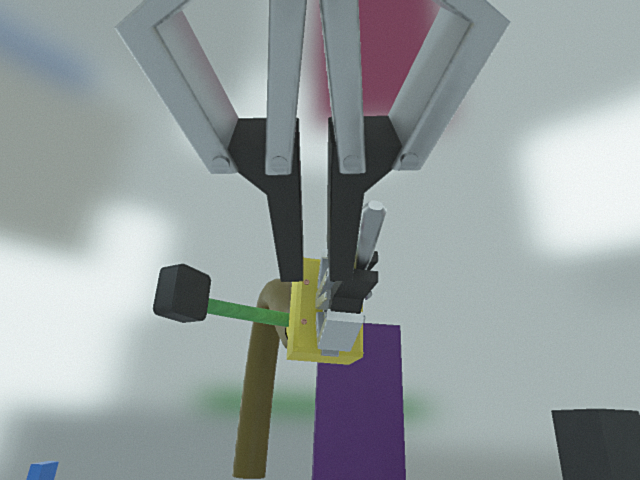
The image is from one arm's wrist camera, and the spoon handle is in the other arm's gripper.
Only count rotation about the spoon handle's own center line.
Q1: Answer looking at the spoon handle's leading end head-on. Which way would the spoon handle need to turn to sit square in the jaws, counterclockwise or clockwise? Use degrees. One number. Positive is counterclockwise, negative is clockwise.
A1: 11
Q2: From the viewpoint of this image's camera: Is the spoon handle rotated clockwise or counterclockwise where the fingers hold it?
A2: Clockwise
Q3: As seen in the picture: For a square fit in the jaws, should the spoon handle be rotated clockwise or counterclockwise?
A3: Counterclockwise
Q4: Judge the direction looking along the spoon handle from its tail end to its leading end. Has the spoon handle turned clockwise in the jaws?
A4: No
